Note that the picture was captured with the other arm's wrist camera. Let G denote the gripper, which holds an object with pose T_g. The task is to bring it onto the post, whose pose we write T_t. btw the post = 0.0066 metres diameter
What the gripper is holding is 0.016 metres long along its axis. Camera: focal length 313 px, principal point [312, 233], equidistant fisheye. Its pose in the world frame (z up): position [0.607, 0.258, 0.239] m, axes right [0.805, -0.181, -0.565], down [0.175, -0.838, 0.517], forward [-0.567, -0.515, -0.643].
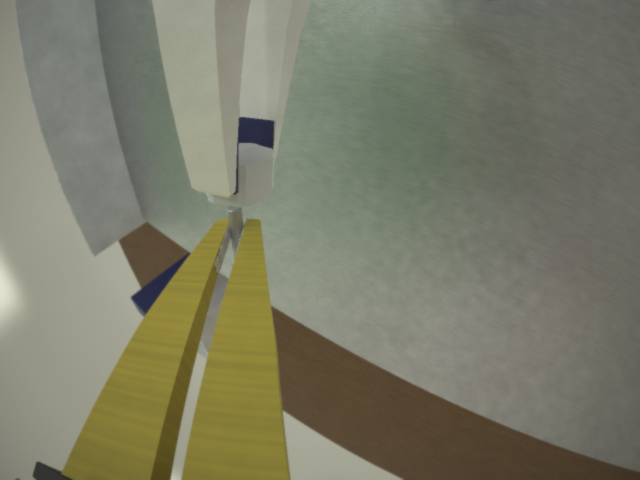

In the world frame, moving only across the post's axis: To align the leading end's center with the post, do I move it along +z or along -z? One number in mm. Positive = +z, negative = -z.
-3.5

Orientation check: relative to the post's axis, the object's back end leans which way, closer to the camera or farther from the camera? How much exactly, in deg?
farther, 1 degree

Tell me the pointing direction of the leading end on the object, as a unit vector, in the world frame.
[-0.23, -0.96, 0.15]

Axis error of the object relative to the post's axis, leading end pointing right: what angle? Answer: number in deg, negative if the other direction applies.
-5

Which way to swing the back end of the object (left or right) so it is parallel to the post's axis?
left

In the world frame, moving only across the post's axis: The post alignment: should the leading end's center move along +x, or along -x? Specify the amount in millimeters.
-x, 8.0 mm

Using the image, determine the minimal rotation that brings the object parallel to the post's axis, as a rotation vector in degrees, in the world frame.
[4, -1, 2]

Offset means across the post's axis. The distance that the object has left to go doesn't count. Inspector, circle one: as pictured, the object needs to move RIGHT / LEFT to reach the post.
Left

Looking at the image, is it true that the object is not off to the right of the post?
No

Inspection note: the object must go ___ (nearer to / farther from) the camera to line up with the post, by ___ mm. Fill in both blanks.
Farther from, 8.5 mm

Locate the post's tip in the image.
[234, 207]

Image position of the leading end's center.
[238, 191]

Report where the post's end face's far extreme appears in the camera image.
[233, 204]

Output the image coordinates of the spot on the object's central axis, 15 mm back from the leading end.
[238, 155]

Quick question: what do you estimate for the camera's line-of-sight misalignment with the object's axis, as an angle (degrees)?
65 degrees

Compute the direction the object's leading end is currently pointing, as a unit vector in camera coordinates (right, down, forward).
[-0.10, 0.84, 0.53]

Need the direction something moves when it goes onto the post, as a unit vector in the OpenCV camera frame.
[-0.02, 0.82, 0.57]

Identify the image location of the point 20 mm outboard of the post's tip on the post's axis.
[229, 164]

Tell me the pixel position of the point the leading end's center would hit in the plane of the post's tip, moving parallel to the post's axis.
[241, 216]

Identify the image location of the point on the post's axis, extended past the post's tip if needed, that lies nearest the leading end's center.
[231, 183]
